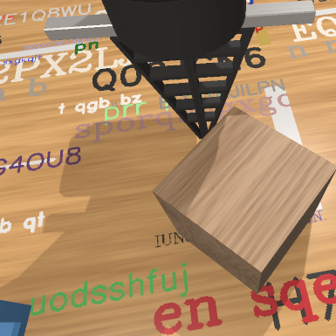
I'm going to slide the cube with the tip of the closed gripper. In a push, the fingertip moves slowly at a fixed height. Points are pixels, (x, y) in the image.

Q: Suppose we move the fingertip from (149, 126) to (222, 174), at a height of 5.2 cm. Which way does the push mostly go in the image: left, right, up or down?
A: right

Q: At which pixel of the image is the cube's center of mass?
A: (246, 205)

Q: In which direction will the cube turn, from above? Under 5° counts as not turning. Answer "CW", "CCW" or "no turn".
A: no turn
